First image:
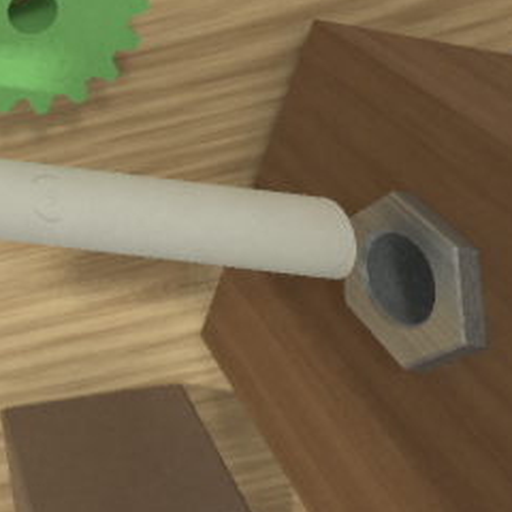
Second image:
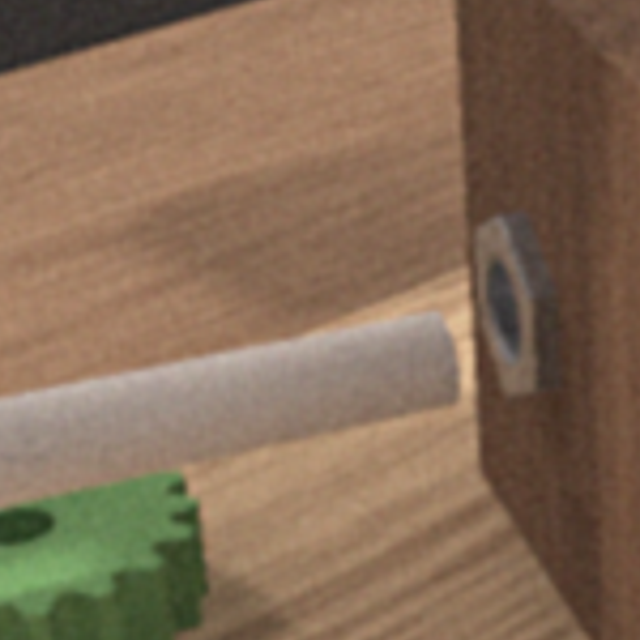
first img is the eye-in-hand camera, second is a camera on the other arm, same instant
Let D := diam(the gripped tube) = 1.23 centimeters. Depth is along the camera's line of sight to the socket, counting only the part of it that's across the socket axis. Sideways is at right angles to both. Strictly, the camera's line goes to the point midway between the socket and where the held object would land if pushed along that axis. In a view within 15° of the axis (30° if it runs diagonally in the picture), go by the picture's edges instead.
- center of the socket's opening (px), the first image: (395,276)
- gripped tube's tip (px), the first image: (328,237)
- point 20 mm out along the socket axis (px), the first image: (276,256)
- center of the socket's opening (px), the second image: (502,309)
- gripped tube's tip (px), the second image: (443,358)
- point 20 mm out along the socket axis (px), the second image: (341,337)
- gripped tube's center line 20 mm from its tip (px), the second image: (282,392)
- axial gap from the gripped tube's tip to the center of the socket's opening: 7.5 mm
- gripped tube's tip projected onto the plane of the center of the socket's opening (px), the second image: (502,347)
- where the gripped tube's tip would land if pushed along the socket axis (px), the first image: (370,244)
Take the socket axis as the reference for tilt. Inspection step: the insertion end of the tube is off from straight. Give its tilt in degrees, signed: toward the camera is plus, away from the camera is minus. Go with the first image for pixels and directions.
2°
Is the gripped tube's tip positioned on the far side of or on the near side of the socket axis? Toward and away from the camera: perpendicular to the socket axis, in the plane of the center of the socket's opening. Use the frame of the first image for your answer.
far side
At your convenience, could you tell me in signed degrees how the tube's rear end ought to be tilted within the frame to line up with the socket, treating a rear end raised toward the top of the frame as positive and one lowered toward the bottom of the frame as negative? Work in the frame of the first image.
+3°
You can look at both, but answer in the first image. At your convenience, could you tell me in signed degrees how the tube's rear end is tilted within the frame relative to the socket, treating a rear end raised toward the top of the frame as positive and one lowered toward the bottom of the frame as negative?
-3°
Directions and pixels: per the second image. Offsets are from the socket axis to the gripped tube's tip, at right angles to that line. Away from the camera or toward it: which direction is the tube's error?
Away from the camera.
